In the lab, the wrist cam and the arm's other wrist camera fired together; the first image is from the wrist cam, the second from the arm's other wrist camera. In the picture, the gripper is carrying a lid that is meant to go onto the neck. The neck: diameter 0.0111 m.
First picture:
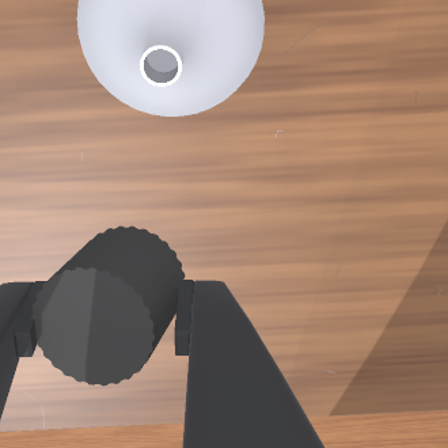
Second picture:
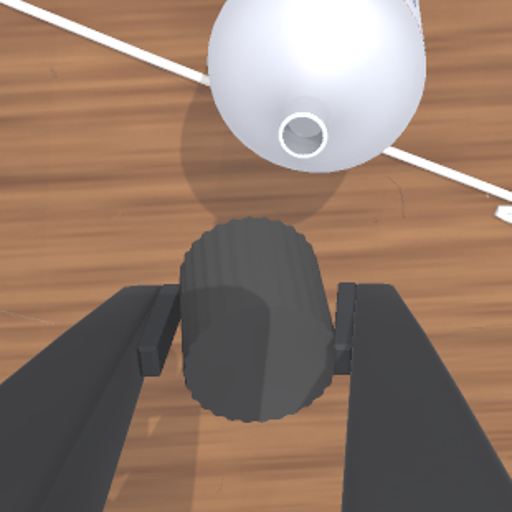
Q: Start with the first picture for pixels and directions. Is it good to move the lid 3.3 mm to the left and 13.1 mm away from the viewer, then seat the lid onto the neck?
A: No. That move goes the wrong way. Swing the lid's back end 13 degrees to the right and 5 degrees away from the viewer, pivoting on its leading end. Move the lid 3.3 mm to the left and 13.1 mm toward the viewer. Then slide it straight on.
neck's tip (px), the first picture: (160, 66)
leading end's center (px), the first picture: (131, 279)
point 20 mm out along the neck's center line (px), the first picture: (155, 88)
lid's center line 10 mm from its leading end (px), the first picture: (111, 303)
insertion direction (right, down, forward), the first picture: [-0.01, -0.41, 0.91]
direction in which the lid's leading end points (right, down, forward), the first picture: [0.19, -0.28, 0.94]
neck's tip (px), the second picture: (302, 136)
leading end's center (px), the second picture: (249, 273)
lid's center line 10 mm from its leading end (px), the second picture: (256, 321)
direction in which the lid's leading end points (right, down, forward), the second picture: [-0.21, -0.52, 0.83]
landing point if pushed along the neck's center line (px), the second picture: (299, 78)
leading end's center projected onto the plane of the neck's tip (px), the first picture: (163, 116)
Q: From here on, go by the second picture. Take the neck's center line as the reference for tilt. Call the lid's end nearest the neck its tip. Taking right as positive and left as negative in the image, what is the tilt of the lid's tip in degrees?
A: -13°
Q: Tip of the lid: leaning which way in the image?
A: Left
